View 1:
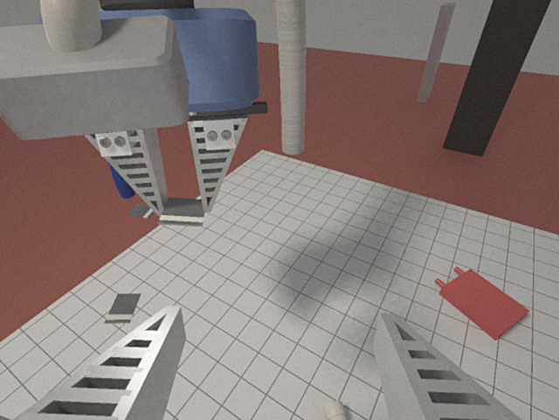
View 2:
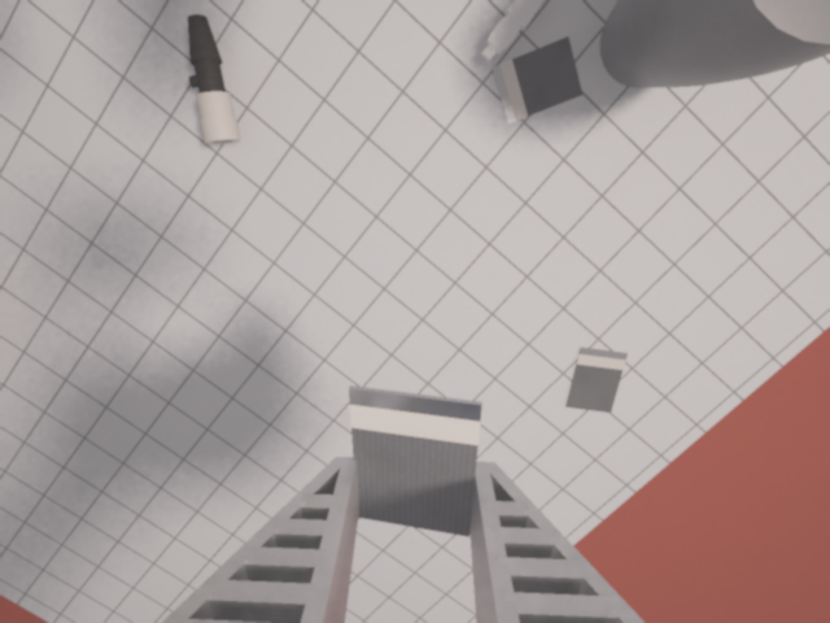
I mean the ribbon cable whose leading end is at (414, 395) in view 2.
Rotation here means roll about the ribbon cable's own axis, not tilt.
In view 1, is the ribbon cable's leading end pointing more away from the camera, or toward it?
Toward
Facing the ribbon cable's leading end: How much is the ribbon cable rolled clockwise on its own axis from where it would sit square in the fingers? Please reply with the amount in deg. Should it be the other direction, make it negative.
9
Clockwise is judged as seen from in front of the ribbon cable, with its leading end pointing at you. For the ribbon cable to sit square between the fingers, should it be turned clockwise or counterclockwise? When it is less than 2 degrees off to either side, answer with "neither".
Counterclockwise
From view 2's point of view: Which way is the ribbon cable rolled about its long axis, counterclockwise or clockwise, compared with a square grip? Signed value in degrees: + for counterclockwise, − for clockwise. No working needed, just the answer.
-9
